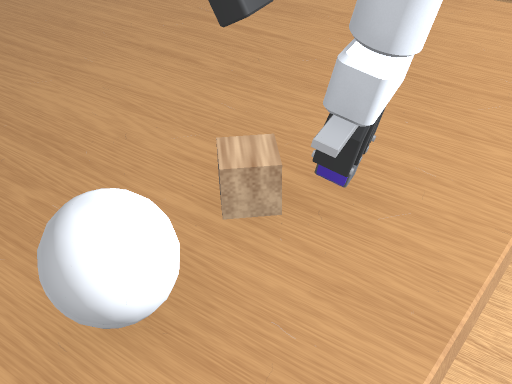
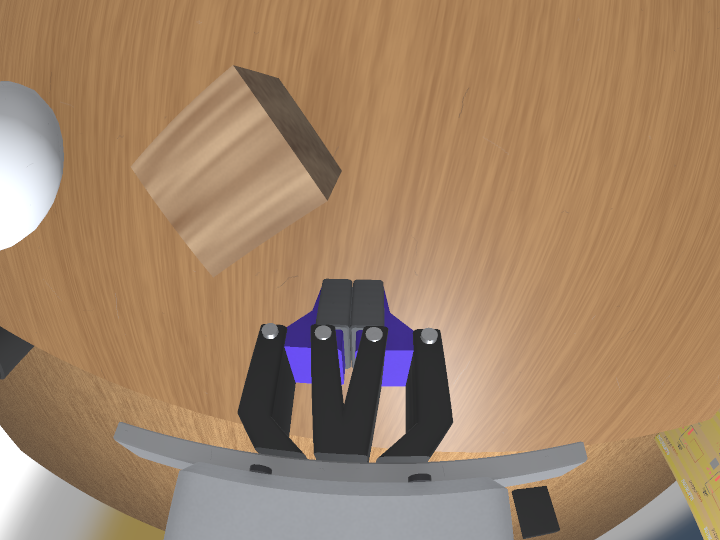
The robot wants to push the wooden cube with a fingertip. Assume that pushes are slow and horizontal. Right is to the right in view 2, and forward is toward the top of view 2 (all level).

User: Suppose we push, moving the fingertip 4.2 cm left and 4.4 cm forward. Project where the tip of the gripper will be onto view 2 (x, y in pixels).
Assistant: (220, 181)

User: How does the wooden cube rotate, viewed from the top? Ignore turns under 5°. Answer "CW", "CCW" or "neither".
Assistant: CW
